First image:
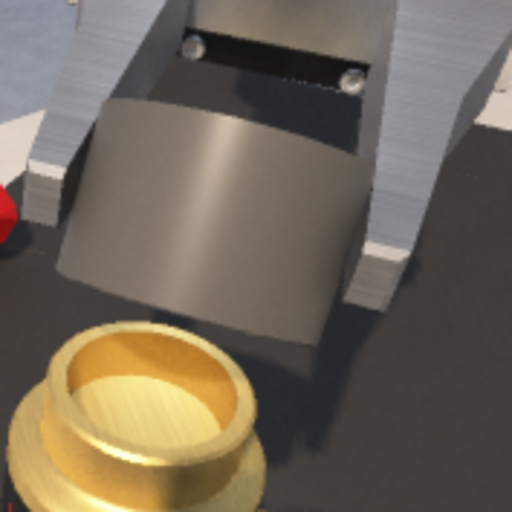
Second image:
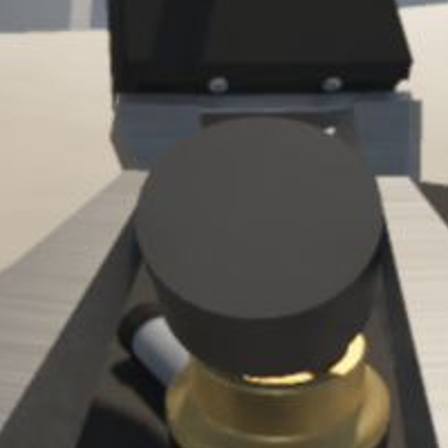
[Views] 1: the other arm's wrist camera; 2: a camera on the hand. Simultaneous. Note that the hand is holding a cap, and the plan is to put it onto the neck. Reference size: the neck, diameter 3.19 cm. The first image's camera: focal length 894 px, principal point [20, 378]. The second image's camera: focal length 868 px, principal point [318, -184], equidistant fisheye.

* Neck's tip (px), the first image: [151, 385]
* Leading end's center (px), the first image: [183, 306]
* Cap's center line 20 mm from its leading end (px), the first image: [226, 167]
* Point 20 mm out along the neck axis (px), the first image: [177, 276]
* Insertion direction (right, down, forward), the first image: [-0.08, 0.74, 0.67]
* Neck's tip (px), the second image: [277, 342]
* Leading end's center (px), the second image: [266, 282]
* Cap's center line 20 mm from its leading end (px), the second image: [259, 223]
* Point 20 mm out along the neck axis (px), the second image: [276, 248]
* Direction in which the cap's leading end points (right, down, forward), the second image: [0.01, 0.86, 0.51]
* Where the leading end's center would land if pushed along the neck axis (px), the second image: [267, 347]
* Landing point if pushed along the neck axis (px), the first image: [165, 380]
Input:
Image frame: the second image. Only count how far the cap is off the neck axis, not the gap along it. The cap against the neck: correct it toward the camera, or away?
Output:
away
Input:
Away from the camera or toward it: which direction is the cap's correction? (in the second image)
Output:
Away from the camera.
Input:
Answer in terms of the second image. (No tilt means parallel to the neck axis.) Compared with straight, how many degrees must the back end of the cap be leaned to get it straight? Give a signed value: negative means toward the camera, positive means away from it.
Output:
+32.2°
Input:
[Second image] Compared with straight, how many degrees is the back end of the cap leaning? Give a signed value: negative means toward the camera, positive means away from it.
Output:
-32.2°
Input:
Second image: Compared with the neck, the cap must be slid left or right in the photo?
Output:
Right
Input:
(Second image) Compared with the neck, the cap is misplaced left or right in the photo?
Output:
Left
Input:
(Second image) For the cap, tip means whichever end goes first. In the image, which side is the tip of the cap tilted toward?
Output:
Right
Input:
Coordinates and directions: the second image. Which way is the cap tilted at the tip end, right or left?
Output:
Right
